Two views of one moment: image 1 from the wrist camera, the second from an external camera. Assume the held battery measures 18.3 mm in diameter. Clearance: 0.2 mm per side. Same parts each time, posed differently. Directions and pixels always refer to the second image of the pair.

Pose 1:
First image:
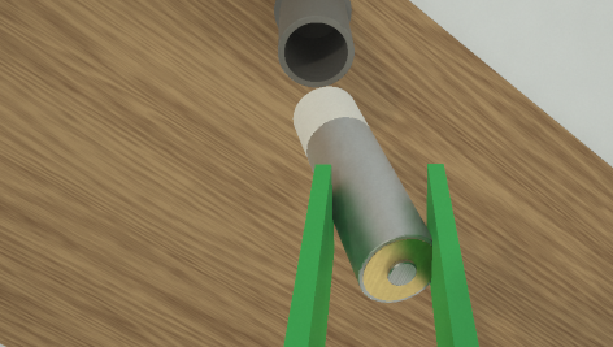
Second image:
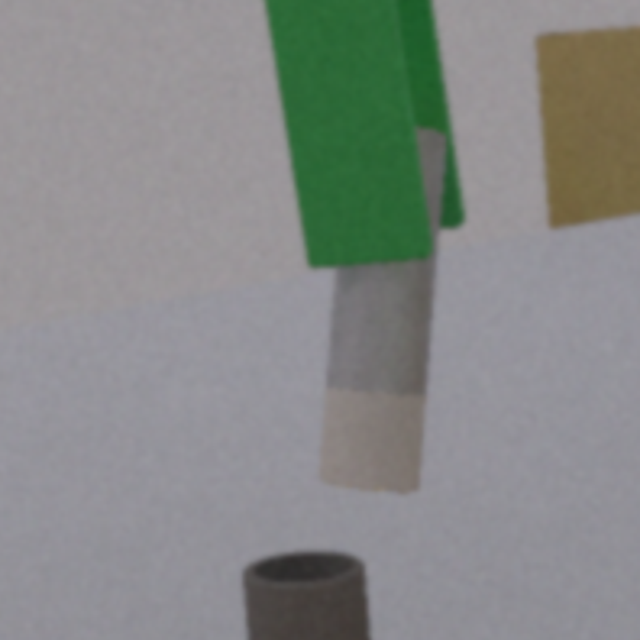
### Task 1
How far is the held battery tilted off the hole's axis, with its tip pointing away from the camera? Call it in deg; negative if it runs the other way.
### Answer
-9
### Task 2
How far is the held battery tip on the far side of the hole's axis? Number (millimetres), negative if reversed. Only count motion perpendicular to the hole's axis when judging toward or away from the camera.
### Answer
-2.9
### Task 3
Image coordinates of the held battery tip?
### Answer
[368, 486]
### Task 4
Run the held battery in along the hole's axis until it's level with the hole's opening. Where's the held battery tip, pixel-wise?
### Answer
[374, 567]
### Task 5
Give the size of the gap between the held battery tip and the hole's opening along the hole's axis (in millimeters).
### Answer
14.8 mm

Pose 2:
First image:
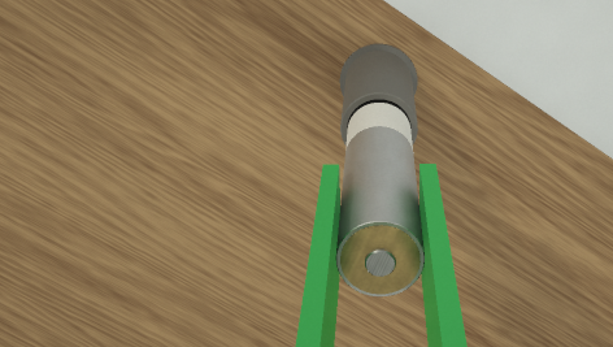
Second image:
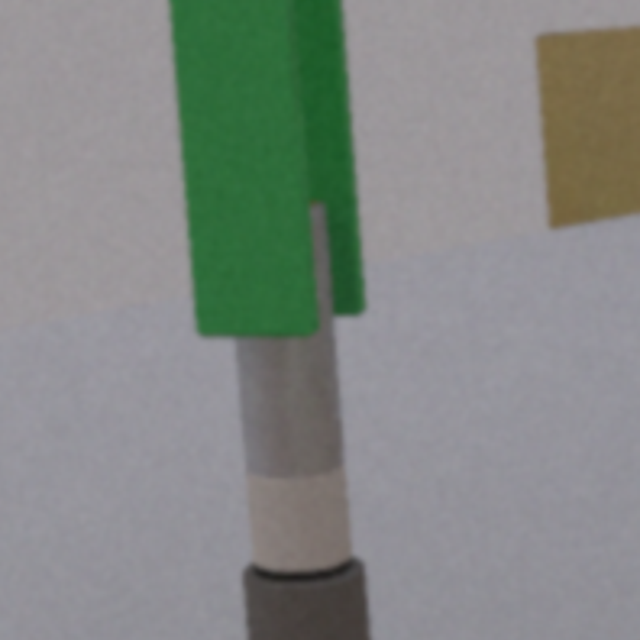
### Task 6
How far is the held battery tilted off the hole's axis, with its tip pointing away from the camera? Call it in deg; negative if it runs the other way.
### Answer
0
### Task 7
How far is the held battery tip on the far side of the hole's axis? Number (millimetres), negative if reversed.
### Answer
0.0
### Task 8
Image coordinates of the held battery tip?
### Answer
[302, 558]
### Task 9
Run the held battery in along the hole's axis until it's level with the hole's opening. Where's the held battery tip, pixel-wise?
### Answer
[303, 567]
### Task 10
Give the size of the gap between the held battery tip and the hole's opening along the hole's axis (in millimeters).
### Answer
1.7 mm

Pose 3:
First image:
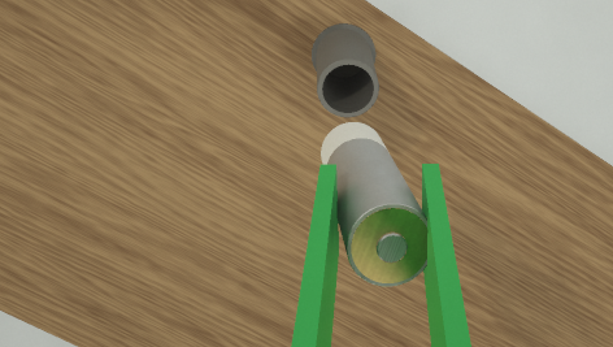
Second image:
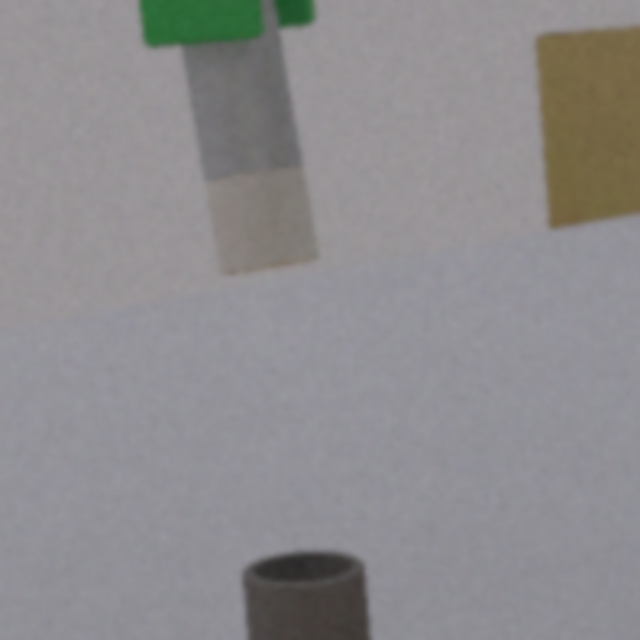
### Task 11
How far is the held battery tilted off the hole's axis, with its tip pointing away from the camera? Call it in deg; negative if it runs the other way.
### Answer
-7
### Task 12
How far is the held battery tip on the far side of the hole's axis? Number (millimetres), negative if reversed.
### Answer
-0.7
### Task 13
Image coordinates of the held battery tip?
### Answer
[270, 267]
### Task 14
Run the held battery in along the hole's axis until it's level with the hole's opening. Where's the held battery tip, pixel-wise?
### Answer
[294, 569]
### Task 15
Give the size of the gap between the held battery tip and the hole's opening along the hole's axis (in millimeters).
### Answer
55.5 mm

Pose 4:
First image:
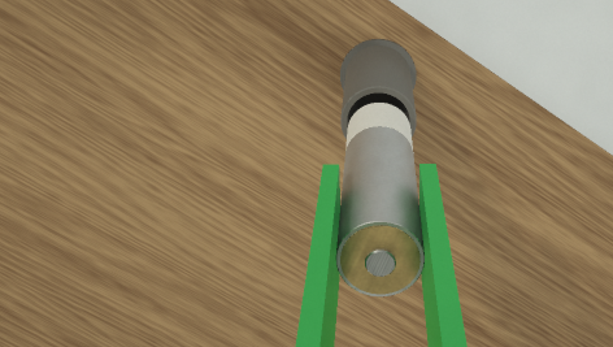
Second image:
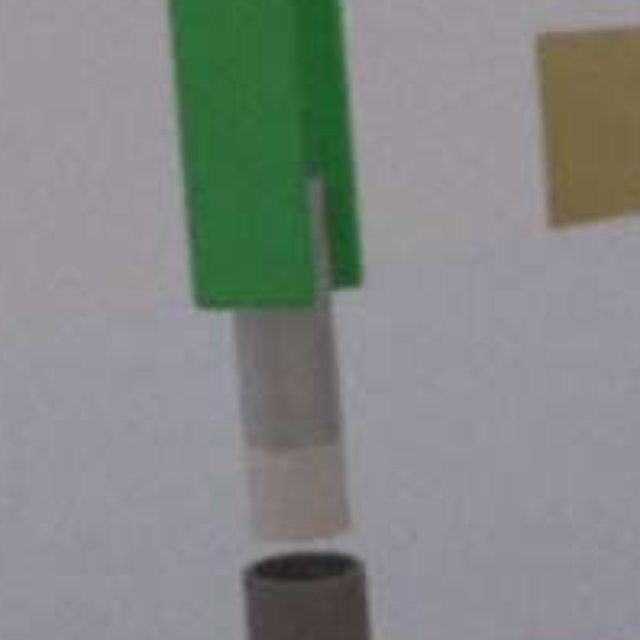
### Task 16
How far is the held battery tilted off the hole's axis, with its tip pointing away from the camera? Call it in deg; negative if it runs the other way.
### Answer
0
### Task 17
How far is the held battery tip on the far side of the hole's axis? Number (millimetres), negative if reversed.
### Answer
+0.1
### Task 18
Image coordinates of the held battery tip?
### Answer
[301, 531]
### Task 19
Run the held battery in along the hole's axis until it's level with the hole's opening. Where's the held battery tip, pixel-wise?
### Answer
[304, 567]
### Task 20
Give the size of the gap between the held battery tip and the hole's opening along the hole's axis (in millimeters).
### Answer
6.7 mm

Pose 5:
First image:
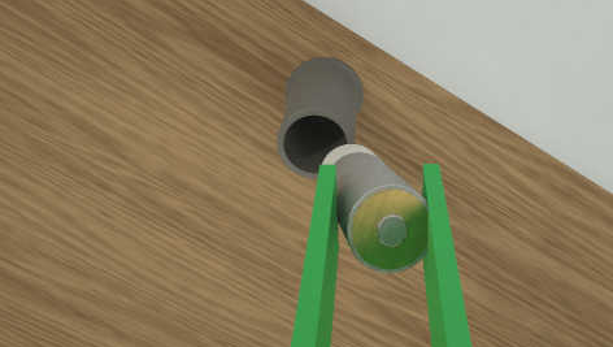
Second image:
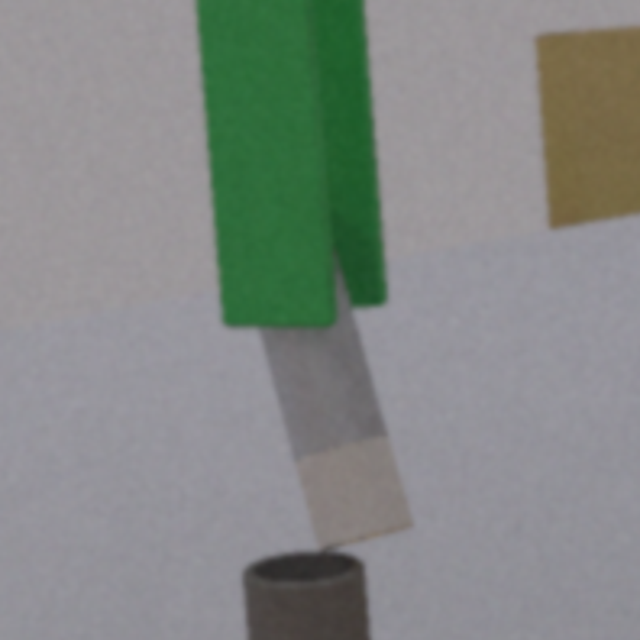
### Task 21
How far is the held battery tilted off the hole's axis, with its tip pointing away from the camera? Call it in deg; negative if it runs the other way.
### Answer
-17
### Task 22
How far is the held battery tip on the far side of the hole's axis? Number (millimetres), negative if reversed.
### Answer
+5.4
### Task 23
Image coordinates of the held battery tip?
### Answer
[366, 539]
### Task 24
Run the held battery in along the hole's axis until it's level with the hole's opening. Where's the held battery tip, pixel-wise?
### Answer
[368, 554]
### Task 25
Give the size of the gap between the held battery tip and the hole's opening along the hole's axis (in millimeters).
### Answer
3.0 mm
